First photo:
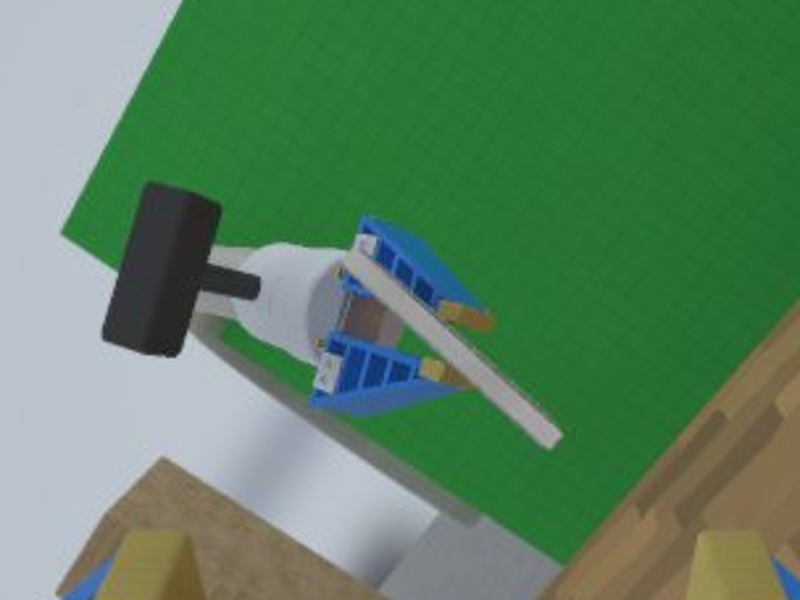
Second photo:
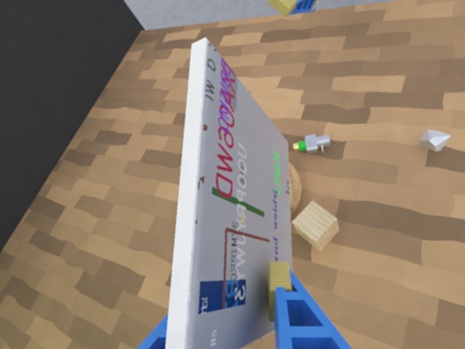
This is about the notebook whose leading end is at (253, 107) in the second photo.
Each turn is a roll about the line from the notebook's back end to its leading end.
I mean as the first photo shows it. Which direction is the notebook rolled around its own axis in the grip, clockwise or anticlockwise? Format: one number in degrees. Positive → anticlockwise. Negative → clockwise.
-26
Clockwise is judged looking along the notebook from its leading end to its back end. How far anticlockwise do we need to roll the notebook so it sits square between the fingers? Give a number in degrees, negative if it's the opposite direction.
+26
